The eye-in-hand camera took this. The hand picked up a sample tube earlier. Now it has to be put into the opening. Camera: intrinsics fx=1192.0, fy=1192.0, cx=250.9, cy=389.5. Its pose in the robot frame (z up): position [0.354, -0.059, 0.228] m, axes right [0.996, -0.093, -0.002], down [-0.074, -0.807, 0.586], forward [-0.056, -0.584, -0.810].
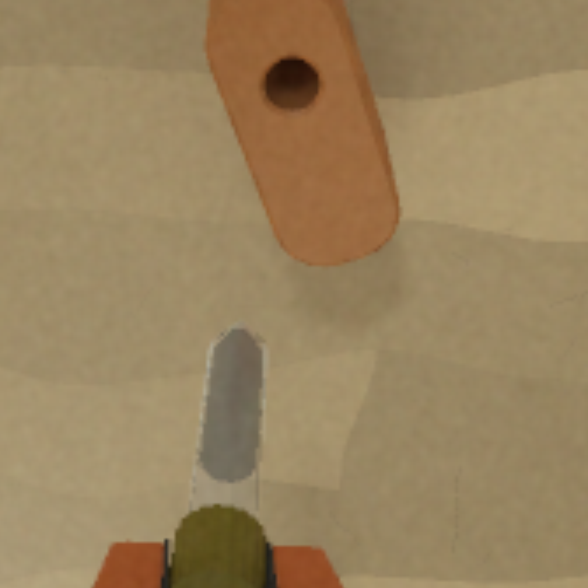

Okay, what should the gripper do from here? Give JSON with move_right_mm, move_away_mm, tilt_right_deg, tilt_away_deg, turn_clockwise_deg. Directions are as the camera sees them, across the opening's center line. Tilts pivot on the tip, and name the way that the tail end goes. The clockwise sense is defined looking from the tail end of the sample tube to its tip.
{"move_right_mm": 9.3, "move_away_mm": -23.5, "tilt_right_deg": 2, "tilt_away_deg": 2, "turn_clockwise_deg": 0}
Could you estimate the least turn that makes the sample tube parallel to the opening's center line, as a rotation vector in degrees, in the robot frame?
[2, 2, 0]
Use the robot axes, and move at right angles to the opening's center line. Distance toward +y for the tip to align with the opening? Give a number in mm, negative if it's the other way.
+23
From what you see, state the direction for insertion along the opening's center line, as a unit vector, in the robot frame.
[0.00, 0.00, -1.00]
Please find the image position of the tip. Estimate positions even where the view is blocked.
(240, 326)
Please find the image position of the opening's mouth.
(292, 86)
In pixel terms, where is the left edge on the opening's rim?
(264, 87)
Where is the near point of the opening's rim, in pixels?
(292, 59)
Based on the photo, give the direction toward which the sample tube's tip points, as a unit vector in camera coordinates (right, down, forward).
[0.04, -0.56, 0.83]
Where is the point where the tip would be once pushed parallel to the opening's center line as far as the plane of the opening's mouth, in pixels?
(242, 210)
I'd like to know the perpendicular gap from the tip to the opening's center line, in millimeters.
25
